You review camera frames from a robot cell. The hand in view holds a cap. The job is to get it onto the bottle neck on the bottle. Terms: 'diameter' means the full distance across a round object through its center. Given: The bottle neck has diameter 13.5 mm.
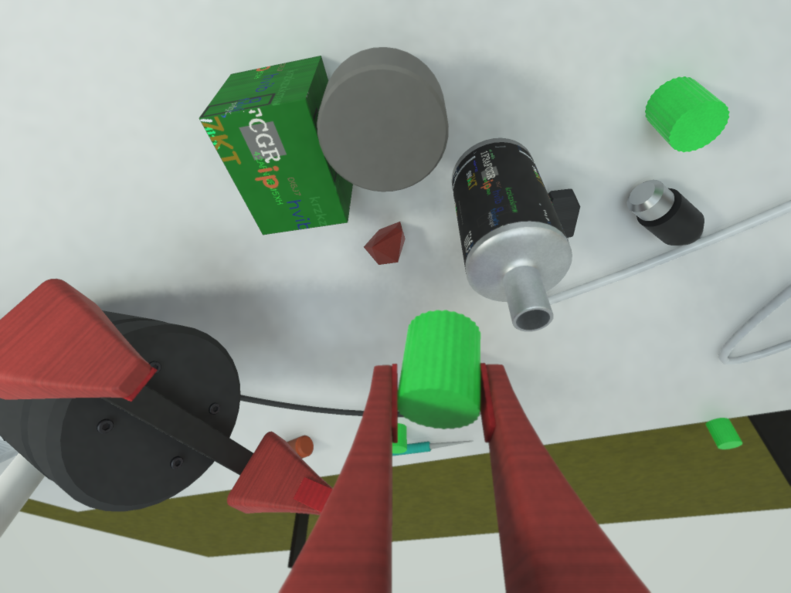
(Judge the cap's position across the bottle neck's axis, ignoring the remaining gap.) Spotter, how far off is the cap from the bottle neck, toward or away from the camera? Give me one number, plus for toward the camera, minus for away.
+25.5 mm
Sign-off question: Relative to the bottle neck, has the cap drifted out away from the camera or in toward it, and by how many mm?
In toward the camera, 25.5 mm
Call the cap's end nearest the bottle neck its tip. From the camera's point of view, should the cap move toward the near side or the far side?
Toward the far side.
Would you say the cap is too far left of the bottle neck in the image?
Yes
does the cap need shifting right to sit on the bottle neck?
yes
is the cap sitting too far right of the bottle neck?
no
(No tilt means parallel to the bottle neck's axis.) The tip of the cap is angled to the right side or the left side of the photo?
It is angled to the right side.
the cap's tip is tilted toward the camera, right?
no
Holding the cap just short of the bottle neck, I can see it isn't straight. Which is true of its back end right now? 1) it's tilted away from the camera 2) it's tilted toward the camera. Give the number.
2
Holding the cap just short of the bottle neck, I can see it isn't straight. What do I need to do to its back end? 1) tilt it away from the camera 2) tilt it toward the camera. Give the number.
1
